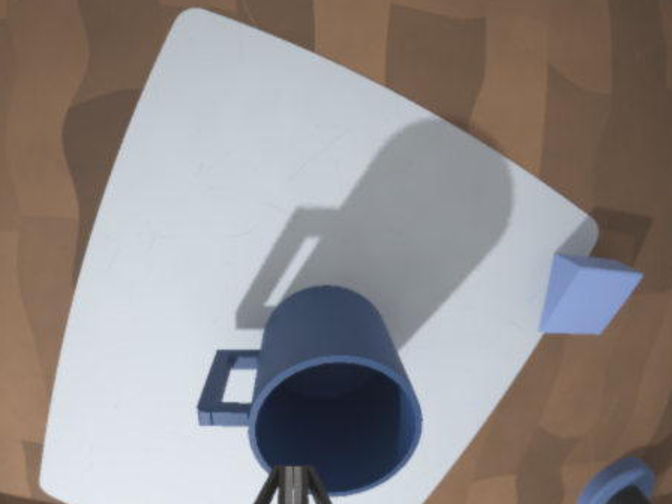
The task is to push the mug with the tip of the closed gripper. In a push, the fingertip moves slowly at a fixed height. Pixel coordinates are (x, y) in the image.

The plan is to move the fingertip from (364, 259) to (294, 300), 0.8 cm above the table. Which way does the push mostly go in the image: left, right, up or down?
left

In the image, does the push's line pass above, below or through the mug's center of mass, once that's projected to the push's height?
Above it

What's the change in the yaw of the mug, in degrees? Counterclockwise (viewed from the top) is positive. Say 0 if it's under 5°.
20
